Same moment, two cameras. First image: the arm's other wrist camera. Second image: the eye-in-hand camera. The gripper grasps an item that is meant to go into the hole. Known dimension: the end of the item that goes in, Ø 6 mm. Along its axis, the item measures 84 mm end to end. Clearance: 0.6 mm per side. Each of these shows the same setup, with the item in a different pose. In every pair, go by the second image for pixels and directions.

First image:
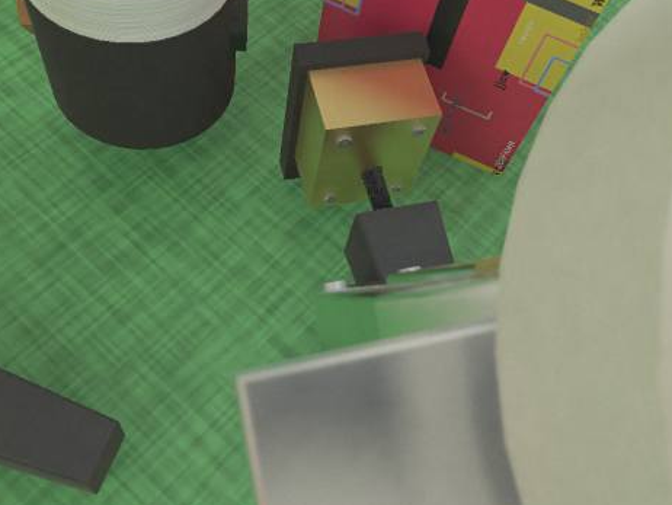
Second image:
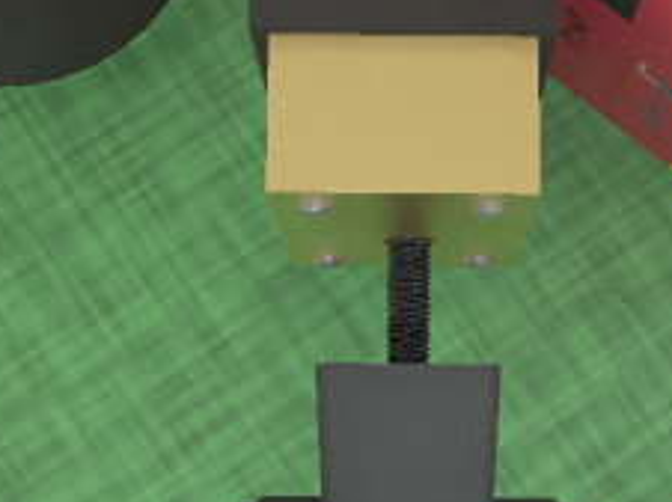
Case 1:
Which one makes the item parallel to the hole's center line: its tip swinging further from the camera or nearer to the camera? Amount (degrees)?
0.0°
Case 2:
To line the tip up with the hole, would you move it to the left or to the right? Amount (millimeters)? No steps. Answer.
0.0 mm
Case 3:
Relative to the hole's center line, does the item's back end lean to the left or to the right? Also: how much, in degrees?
0.0°
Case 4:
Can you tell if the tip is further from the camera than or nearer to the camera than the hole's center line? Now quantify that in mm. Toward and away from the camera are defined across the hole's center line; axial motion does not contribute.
0.0 mm
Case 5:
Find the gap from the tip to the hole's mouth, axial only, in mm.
0.2

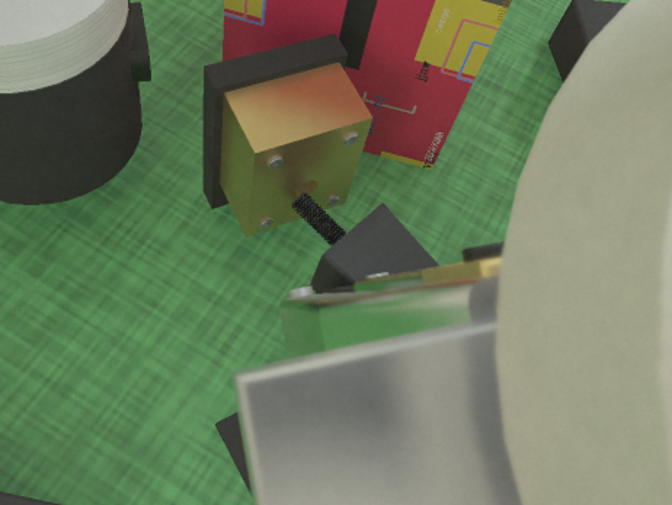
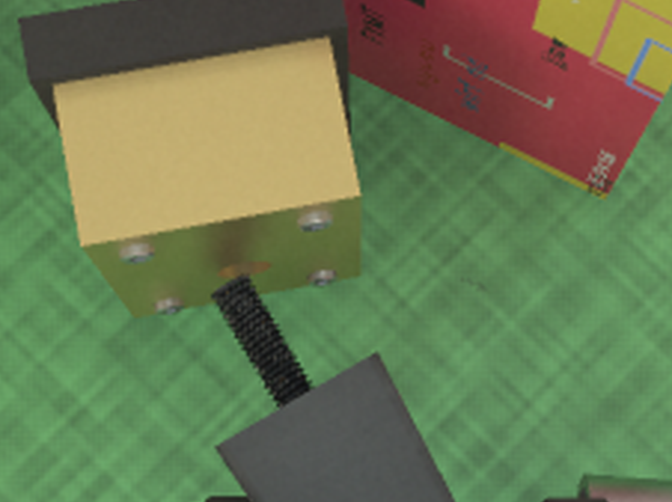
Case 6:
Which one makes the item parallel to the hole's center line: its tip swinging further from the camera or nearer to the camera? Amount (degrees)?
3.6° further
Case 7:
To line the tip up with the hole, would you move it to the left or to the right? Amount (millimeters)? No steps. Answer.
2.4 mm right
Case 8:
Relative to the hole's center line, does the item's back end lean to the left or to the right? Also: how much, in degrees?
19.8° right
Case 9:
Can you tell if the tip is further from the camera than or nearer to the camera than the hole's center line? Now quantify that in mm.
2.5 mm further
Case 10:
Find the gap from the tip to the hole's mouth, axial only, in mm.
1.1

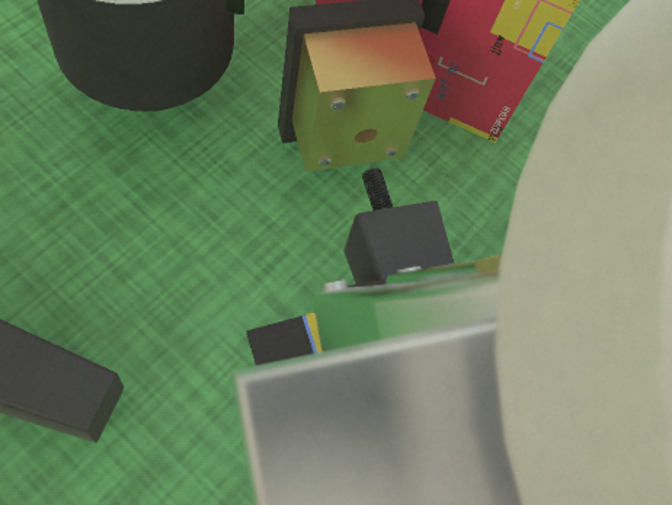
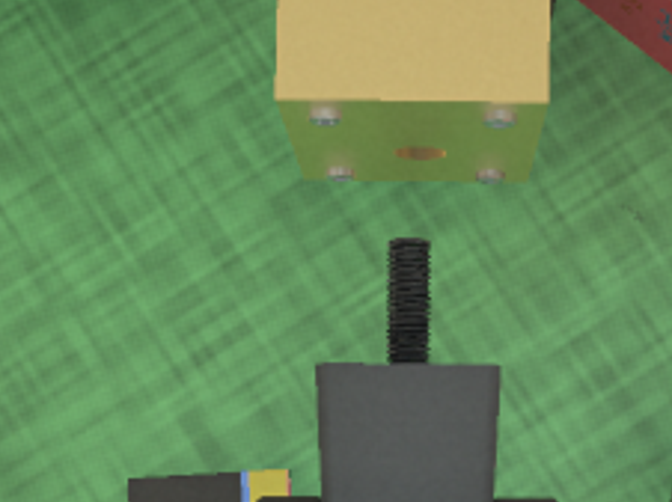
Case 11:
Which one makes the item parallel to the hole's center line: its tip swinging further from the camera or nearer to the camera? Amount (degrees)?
2.2° nearer
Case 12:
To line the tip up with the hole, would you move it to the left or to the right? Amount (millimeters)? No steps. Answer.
1.3 mm right
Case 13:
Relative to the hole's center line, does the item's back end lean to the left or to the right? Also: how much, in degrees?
0.5° right
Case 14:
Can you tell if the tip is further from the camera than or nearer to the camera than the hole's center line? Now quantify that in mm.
1.2 mm further
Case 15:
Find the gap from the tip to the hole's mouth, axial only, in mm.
11.8

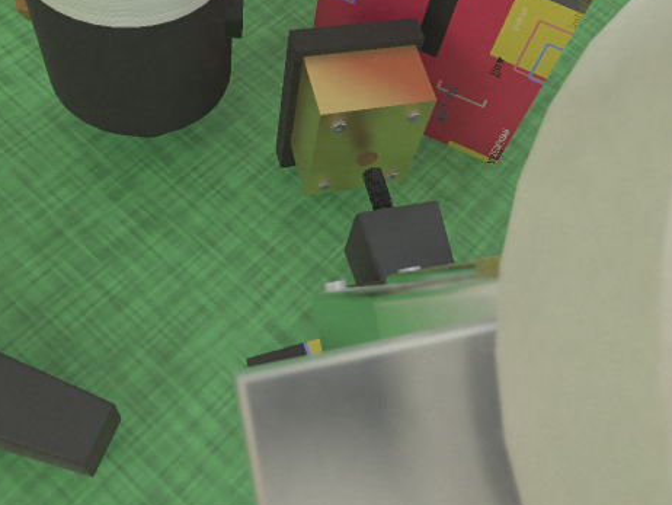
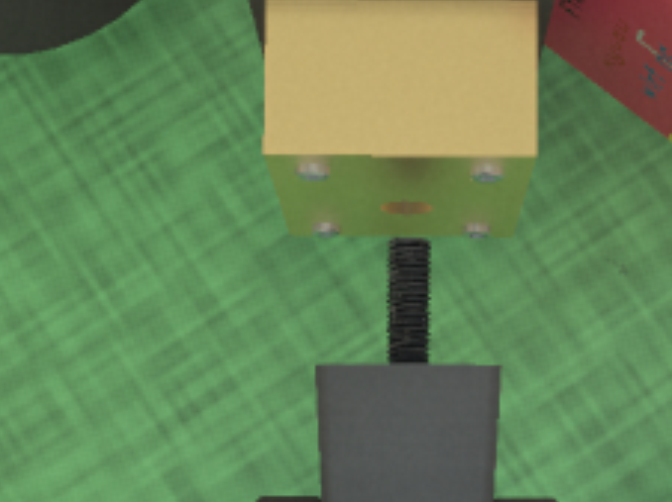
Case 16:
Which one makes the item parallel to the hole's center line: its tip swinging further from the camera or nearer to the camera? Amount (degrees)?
0.6° further
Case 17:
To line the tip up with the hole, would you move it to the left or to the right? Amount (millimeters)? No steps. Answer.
0.4 mm left
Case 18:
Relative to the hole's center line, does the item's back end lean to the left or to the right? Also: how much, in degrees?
0.0°
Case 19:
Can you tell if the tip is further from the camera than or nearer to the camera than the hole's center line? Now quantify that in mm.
0.1 mm further
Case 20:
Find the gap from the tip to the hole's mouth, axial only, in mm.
4.5
